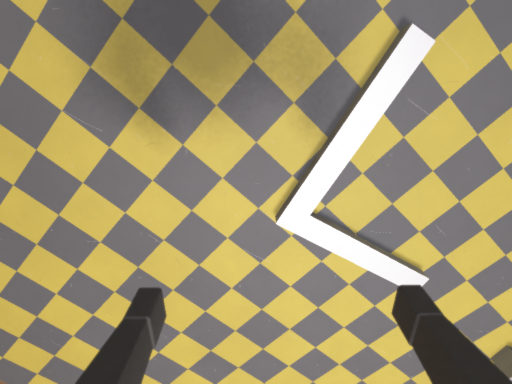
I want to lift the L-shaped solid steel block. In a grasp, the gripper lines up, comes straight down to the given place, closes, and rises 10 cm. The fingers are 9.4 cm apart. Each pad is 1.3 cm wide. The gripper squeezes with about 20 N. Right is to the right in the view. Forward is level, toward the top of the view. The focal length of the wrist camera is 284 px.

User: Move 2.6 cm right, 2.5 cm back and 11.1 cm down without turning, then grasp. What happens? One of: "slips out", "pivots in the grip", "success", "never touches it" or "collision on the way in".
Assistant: success

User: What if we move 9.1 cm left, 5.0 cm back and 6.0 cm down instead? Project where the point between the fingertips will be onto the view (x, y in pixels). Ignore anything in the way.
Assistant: (133, 293)
